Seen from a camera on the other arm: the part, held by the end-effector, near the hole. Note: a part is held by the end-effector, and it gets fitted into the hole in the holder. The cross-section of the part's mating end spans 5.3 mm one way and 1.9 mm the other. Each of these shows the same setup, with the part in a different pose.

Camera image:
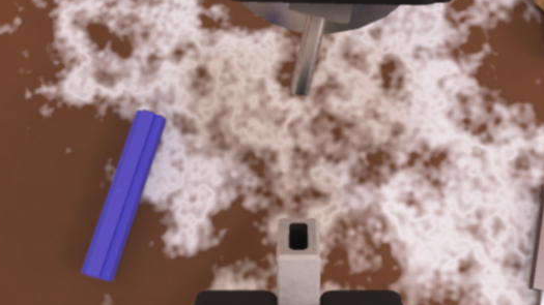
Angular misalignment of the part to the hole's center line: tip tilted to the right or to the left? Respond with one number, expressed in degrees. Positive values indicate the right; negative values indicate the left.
-12.9
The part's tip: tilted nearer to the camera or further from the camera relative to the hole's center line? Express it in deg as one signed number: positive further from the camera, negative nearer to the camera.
-17.2
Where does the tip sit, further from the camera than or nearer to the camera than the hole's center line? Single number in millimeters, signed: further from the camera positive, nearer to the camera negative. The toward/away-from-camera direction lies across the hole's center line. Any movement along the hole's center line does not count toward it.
0
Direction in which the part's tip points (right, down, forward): [-0.22, 0.97, 0.13]

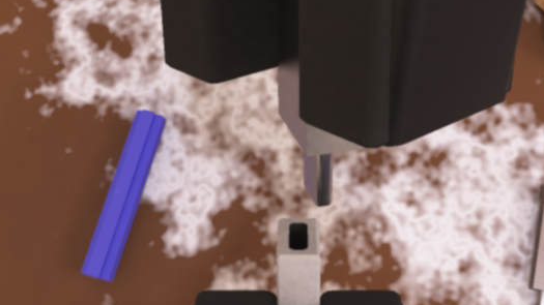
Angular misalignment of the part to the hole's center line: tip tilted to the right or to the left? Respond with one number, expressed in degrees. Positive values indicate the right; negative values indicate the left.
0.0
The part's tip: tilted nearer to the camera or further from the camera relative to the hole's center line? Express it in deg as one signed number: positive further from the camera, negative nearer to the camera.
0.0
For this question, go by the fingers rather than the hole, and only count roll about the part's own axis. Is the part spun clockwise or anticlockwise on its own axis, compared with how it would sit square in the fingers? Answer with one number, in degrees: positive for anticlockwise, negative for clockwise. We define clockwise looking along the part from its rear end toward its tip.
-26.1
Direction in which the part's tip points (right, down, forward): [0.00, 0.91, 0.42]

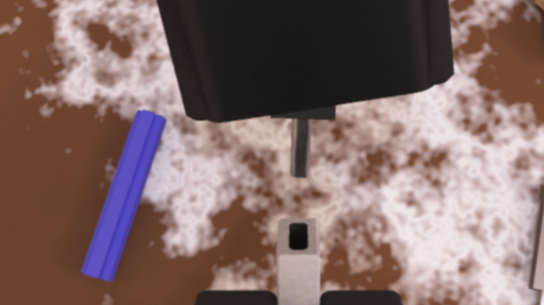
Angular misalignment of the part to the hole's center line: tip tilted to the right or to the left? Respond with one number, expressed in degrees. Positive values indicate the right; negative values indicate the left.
-2.1
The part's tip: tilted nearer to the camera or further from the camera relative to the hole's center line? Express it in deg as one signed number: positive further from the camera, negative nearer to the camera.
+1.2
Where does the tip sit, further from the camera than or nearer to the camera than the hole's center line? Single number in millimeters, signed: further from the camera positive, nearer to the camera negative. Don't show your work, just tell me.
-3
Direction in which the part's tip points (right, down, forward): [-0.04, 0.90, 0.44]

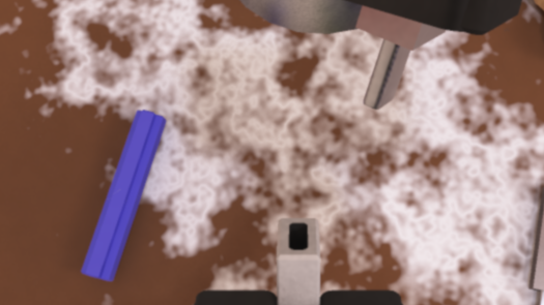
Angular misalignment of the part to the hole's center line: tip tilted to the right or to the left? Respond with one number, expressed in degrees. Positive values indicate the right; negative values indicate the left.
-15.1
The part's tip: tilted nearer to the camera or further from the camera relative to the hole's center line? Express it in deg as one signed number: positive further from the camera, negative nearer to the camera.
-1.0
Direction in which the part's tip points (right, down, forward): [-0.26, 0.87, 0.41]

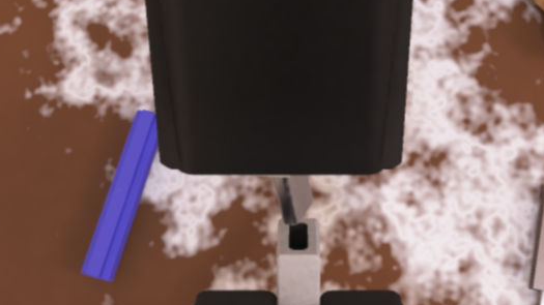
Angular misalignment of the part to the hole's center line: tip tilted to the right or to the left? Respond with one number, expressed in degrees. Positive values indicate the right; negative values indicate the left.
+10.4
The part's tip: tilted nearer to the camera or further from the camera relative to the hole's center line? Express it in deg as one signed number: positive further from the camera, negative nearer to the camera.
+0.1
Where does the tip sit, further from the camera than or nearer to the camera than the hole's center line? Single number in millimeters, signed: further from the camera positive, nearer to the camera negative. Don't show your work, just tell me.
0
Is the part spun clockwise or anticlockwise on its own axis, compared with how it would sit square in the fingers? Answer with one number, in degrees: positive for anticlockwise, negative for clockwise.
-22.8
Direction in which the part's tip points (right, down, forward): [0.18, 0.89, 0.42]

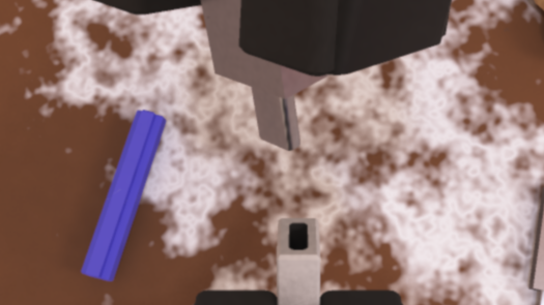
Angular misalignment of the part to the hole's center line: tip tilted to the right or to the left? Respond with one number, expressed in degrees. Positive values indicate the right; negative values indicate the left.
+6.9
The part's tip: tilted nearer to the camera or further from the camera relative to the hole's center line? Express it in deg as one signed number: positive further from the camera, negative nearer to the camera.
+3.5
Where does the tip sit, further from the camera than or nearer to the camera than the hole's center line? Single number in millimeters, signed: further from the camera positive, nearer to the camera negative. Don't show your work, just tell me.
+1
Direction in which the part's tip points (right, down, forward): [0.12, 0.87, 0.48]

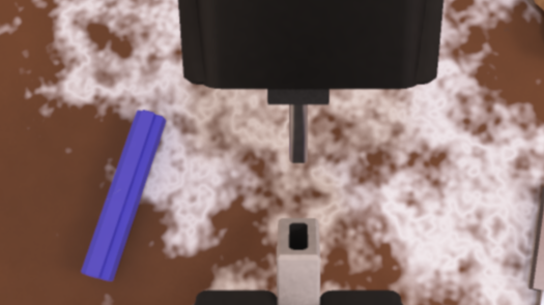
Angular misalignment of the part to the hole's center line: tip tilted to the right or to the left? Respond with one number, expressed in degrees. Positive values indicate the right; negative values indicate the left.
0.0
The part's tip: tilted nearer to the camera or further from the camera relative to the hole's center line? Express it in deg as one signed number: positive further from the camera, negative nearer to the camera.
0.0
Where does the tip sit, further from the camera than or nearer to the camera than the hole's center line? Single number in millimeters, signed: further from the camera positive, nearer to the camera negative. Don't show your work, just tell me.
0
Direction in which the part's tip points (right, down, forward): [0.00, 0.91, 0.42]

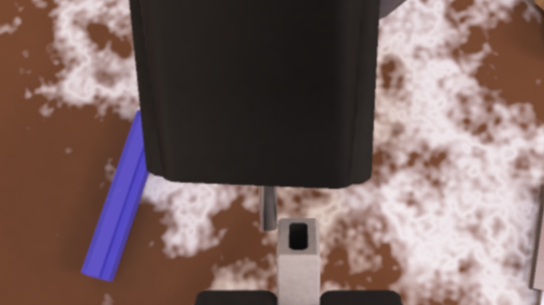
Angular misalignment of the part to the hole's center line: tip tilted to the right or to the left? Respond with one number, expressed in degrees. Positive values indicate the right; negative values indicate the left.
0.0
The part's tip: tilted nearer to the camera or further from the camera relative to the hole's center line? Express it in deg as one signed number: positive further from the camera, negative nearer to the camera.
0.0
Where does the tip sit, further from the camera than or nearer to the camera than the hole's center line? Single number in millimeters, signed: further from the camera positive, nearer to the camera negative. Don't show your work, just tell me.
+3
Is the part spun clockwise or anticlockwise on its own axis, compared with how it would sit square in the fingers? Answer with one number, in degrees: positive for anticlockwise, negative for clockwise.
+10.4
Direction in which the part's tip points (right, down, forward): [0.00, 0.91, 0.42]
